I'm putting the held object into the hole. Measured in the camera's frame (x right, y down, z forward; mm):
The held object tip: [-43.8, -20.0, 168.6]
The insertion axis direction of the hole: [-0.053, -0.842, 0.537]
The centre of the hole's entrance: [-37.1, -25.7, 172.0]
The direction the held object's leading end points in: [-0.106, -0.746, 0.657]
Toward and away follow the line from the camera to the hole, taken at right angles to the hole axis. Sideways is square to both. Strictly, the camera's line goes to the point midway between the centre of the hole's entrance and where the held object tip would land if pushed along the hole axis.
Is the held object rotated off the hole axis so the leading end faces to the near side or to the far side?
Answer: far side
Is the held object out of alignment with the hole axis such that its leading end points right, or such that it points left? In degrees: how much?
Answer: left, 0.8°
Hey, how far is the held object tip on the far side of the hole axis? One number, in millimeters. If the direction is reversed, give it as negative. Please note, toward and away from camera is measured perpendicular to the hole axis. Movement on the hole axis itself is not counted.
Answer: 2.0
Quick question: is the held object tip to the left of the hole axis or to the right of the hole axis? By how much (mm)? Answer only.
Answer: left, 6.8 mm
